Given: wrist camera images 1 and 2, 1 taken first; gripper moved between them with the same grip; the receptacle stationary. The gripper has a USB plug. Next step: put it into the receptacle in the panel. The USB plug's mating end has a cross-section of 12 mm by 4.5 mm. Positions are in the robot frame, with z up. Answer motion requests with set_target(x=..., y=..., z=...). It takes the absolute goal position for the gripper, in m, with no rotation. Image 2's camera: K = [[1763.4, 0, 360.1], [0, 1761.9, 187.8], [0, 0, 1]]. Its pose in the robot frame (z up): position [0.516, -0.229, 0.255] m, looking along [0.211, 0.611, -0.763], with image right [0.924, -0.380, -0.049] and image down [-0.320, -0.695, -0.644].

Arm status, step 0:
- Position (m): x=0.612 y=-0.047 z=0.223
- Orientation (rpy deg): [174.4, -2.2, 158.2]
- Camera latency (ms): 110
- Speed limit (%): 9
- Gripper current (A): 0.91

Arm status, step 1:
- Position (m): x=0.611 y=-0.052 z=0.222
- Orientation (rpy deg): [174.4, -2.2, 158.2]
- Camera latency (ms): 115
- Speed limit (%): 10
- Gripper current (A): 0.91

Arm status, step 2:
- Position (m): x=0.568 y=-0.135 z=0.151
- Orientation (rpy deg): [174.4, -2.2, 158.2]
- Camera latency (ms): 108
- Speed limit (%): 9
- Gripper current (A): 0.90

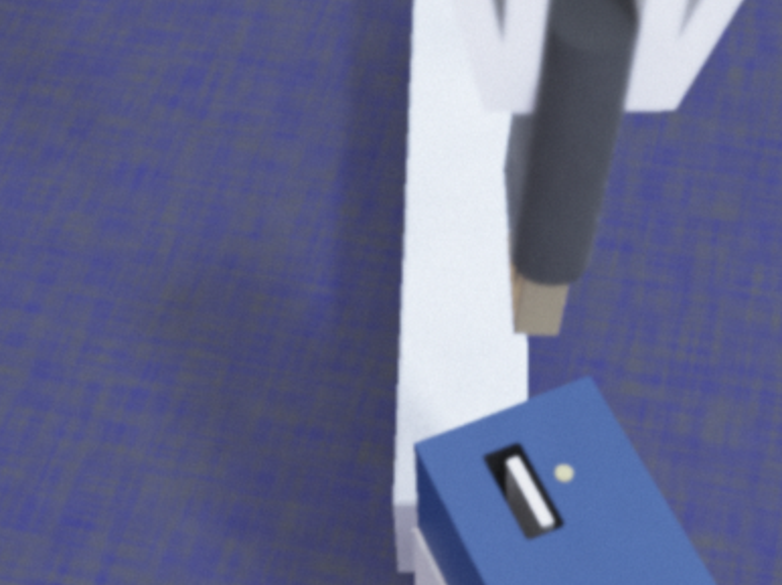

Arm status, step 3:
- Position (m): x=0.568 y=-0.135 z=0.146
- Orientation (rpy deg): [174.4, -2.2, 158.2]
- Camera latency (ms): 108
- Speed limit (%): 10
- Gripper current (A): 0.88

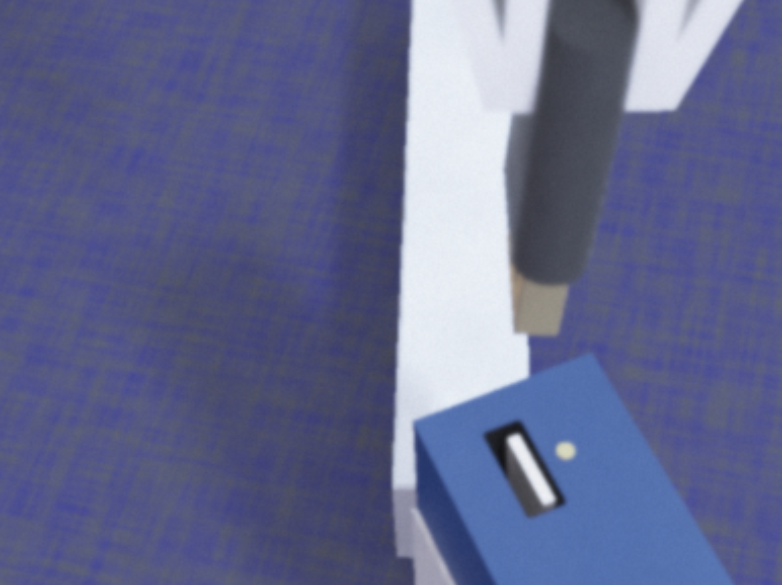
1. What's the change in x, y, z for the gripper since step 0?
x=-0.044 y=-0.088 z=-0.077
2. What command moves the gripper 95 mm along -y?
set_target(x=0.568, y=-0.230, z=0.146)
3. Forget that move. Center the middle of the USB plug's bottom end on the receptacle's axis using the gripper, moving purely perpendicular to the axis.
set_target(x=0.568, y=-0.134, z=0.146)
